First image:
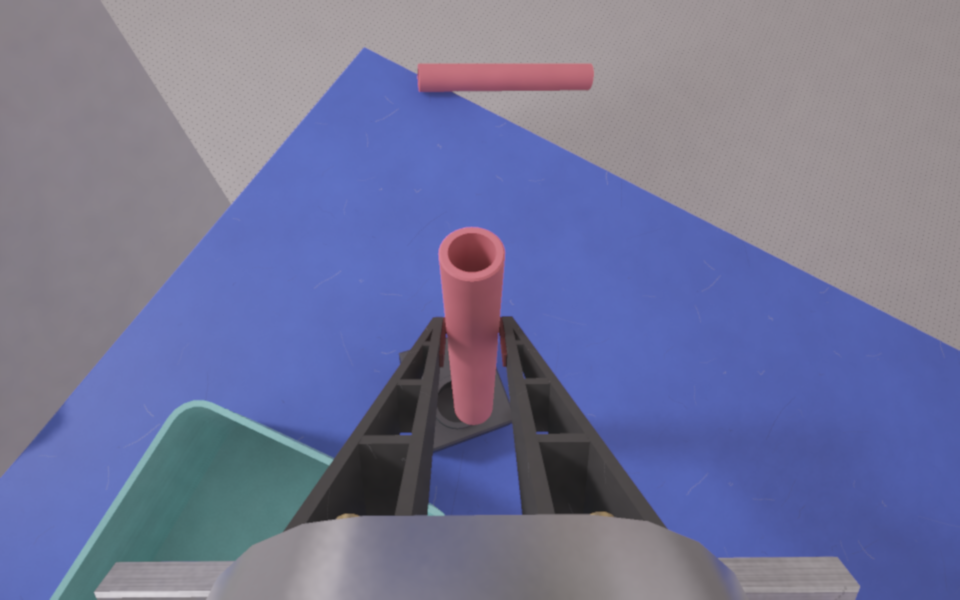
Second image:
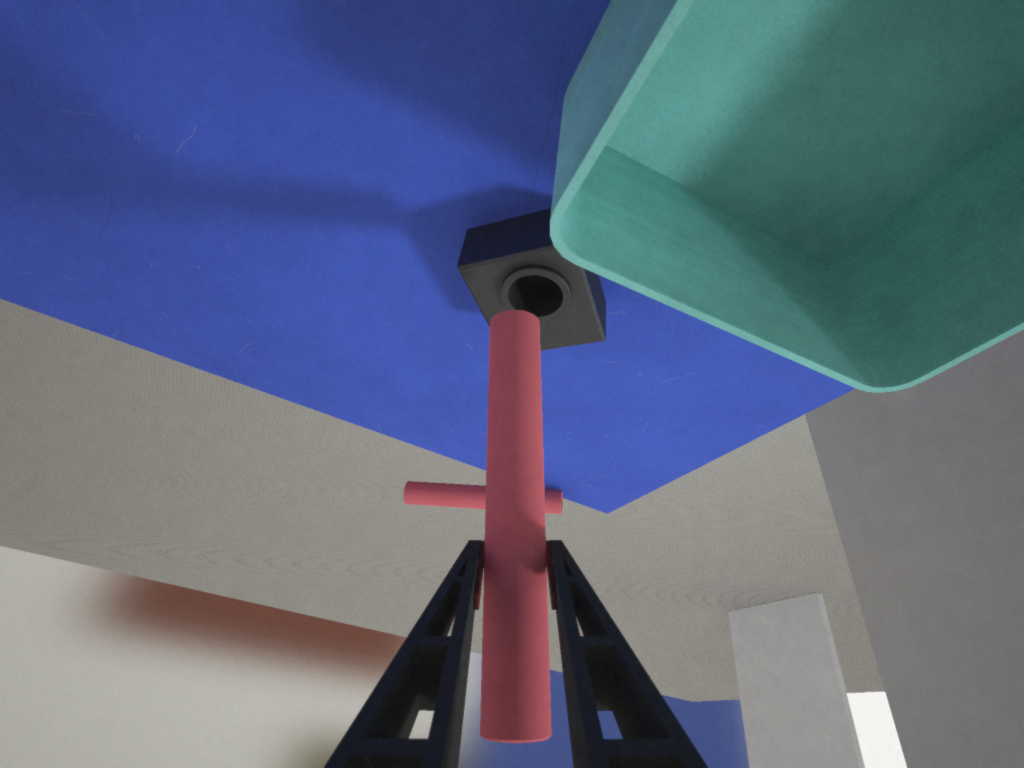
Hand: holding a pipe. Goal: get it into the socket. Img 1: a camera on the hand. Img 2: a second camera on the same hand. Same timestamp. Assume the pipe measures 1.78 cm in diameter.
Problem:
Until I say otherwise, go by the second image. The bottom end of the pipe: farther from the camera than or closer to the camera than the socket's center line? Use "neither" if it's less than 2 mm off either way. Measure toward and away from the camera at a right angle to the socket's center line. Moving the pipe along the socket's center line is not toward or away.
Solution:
Closer

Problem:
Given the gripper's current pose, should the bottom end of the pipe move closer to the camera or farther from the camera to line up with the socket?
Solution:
Farther

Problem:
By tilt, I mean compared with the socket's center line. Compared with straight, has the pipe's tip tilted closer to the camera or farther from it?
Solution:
Closer to the camera.

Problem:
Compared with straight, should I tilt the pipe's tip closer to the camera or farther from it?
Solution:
Farther from the camera.

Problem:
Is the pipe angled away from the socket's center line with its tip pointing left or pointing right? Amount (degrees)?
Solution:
Left, 7 deg

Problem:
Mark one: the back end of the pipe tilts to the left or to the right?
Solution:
right

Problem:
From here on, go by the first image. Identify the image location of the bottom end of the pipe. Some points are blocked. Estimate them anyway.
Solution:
[473, 406]

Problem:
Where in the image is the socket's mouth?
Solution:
[457, 400]

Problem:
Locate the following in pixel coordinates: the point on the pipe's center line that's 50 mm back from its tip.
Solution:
[473, 362]

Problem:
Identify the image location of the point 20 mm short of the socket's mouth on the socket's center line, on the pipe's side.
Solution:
[461, 394]

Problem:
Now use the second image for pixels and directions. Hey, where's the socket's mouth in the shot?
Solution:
[535, 296]

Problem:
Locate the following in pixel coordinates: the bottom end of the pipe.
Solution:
[514, 324]

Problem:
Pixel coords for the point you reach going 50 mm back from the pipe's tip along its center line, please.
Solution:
[515, 458]

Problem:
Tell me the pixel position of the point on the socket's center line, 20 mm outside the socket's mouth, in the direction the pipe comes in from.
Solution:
[530, 334]

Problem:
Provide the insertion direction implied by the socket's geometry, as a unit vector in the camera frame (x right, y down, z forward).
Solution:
[0.11, -0.79, 0.61]

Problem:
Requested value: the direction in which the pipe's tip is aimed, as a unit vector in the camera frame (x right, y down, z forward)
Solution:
[0.00, -0.89, 0.45]

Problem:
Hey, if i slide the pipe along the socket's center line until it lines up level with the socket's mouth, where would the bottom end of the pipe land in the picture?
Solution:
[520, 284]

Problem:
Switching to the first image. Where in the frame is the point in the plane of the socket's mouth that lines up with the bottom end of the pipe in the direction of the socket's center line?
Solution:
[469, 412]
